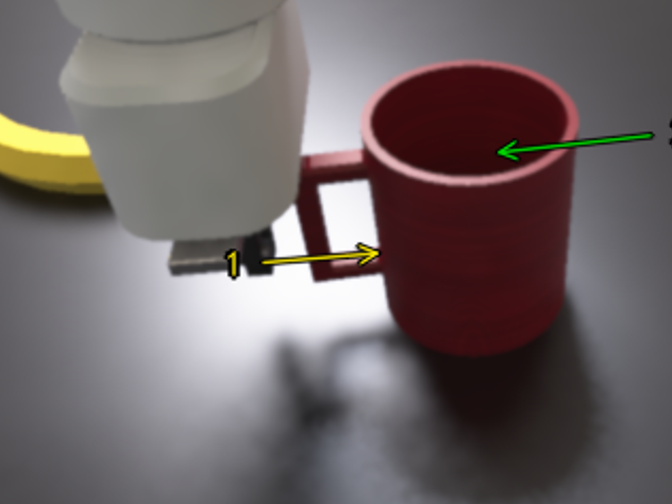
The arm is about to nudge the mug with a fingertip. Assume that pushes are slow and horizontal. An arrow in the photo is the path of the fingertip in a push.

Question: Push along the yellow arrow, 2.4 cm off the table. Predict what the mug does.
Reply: It slides along with almost no turn.
